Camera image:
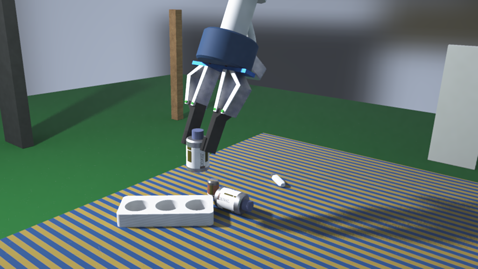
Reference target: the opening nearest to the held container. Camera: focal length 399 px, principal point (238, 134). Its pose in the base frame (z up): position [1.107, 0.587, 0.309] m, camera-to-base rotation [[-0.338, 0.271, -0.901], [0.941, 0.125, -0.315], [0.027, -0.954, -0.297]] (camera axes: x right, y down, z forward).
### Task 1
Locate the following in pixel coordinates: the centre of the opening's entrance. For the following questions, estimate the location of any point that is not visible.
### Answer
(197, 204)
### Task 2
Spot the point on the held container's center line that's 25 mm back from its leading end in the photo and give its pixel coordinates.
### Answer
(197, 153)
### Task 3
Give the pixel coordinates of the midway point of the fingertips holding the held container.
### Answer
(197, 148)
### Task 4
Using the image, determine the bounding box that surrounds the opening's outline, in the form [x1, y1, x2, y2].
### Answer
[185, 199, 209, 210]
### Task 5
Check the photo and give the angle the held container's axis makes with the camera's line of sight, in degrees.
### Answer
67
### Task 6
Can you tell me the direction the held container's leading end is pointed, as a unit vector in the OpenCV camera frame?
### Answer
[-0.02, 0.95, 0.31]
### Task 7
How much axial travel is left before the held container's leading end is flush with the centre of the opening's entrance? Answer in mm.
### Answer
60 mm
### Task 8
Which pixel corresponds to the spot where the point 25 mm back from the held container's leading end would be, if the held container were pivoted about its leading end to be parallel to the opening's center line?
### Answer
(198, 153)
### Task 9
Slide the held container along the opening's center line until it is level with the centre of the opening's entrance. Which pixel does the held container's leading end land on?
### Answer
(198, 205)
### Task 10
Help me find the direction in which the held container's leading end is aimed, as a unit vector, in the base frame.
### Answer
[-0.01, 0.00, -1.00]
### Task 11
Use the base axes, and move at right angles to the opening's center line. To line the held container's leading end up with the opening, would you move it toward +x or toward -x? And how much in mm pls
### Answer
Unclear from this view: probably between 4 mm -x and 7 mm +x. A closer look or another angle would help.
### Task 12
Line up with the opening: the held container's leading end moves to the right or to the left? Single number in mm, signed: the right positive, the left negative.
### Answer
-2
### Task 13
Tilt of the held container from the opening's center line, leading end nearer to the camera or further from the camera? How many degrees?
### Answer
0 degrees
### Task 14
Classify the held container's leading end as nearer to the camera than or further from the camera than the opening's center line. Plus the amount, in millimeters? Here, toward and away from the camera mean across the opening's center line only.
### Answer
Can't tell exactly from this view: probably between 12 mm nearer and 3 mm further. A closer look or another angle would help.
